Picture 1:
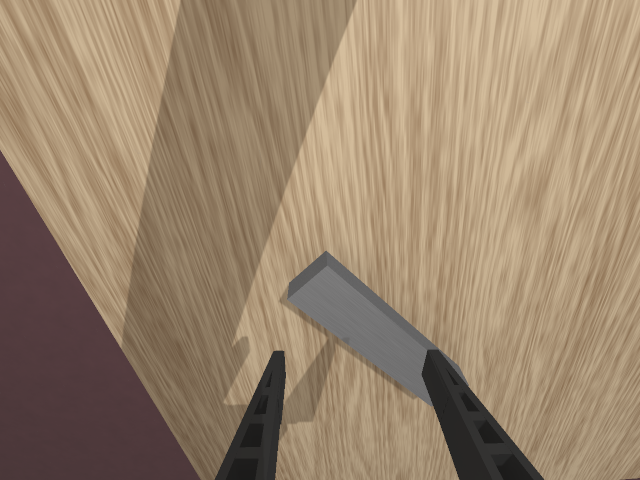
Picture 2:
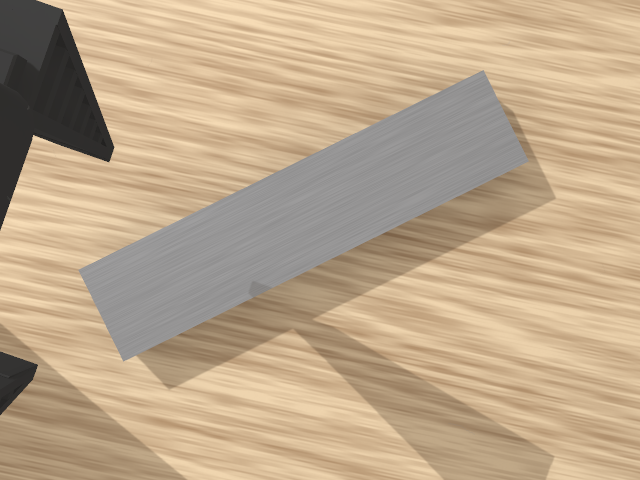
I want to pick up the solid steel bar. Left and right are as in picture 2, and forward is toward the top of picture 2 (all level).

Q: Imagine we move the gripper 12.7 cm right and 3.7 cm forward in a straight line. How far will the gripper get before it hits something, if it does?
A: All the way
